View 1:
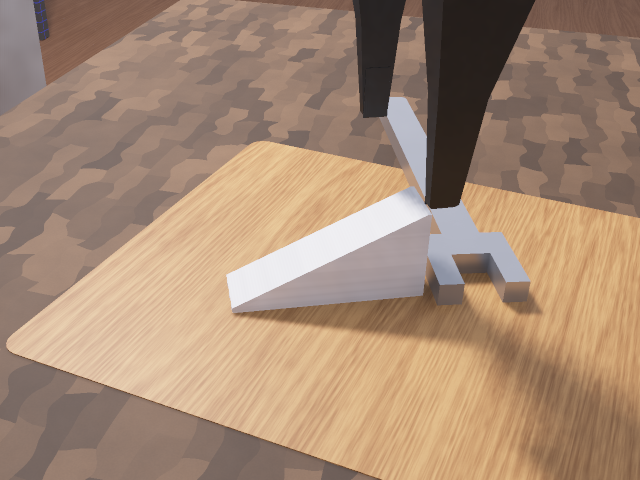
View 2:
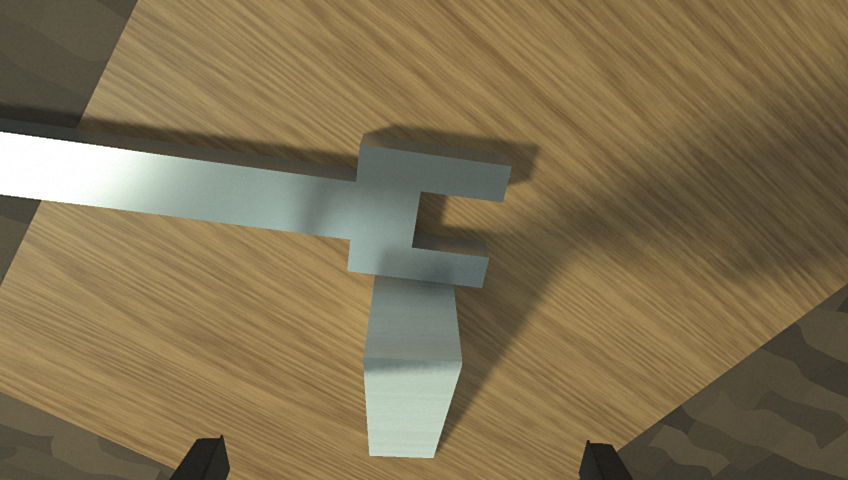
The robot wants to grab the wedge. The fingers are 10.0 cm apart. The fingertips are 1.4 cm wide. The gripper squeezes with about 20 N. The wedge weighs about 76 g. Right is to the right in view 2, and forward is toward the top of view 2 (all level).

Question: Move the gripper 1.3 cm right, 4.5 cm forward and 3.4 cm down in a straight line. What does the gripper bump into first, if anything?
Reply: Nothing
